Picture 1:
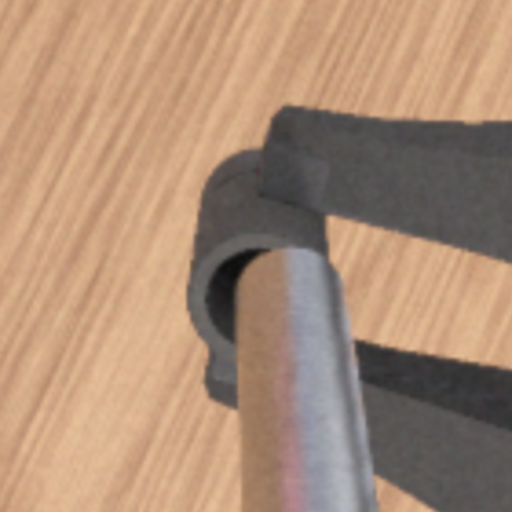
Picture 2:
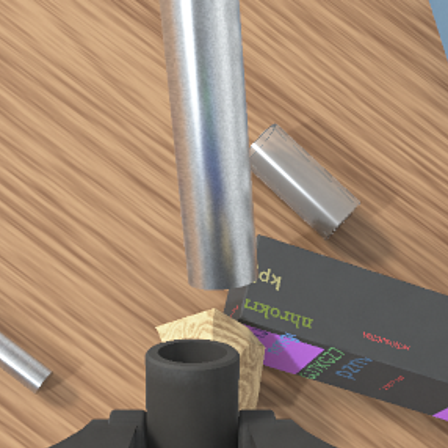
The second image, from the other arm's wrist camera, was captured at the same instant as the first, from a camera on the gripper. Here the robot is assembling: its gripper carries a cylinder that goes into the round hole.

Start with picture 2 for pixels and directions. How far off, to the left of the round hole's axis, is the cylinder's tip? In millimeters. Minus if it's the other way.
-4

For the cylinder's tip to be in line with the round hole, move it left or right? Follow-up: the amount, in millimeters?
Left, 4 mm

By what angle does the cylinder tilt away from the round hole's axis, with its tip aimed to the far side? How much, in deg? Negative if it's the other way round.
4

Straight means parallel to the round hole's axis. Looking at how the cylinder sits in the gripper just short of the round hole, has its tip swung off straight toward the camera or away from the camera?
Its tip has swung 4° away from the camera.

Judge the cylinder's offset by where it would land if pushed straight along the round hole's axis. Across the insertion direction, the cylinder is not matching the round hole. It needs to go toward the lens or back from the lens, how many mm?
Back from the lens, 2 mm.

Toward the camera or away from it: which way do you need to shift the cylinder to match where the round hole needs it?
Away

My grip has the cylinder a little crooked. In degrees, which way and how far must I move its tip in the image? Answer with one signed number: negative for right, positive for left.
6°

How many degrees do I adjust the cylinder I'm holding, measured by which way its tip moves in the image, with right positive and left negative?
-6°
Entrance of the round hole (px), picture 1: [259, 299]
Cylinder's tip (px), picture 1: [290, 299]
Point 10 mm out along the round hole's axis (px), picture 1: [258, 335]
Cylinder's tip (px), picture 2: [223, 278]
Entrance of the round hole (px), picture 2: [192, 351]
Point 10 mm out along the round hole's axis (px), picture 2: [192, 280]
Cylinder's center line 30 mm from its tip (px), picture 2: [202, 34]
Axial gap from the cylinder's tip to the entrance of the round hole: 11 mm
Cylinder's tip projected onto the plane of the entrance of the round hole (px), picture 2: [222, 355]
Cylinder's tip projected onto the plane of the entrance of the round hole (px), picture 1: [290, 262]
